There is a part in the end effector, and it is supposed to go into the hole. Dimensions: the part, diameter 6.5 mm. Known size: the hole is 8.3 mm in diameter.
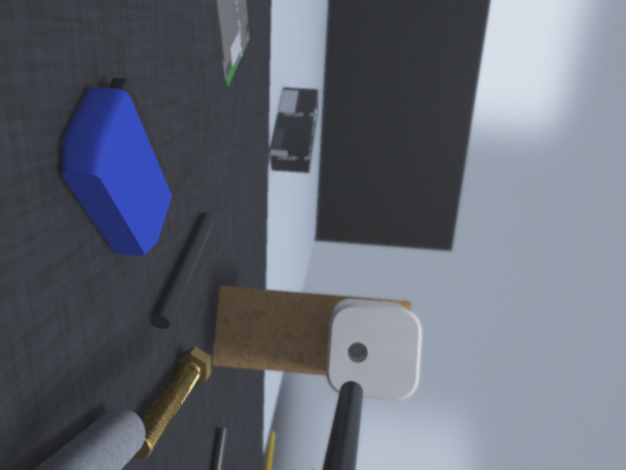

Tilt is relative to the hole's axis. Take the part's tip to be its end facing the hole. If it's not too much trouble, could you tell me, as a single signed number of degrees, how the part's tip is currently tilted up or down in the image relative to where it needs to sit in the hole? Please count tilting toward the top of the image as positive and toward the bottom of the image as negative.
+8.8°
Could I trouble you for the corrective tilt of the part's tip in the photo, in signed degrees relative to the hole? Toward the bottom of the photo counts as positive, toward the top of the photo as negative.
+8.8°
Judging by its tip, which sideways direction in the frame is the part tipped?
Right
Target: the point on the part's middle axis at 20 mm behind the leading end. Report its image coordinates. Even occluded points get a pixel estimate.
[346, 426]
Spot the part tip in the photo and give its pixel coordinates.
[351, 392]
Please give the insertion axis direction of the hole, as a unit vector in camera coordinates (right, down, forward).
[0.06, 0.08, 1.00]
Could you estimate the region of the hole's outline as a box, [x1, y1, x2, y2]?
[347, 342, 367, 362]
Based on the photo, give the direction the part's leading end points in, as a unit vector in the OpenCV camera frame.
[0.14, -0.08, 0.99]
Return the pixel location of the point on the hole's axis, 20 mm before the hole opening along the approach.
[359, 361]
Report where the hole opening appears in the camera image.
[357, 352]
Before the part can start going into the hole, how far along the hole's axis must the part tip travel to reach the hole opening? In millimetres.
Hard to tell when looking along the axis: about 50 to 72 mm. A side view would help.
